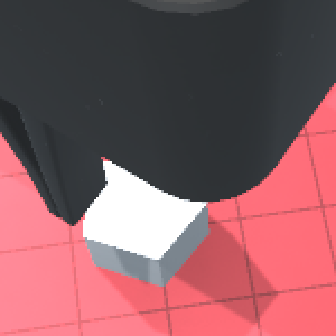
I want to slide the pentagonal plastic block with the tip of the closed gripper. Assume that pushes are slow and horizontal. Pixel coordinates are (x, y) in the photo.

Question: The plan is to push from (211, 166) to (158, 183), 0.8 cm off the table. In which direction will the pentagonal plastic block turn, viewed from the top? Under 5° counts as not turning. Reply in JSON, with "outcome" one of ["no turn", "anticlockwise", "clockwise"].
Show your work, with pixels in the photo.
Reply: In the photo, it goes mostly left.
The center of mass is at (143, 217). Projected to the push's height, it's at (145, 224).
The push's line passes above the center of mass.
Pushing left, above the center of mass, turns it counterclockwise.
Answer: {"outcome": "anticlockwise"}
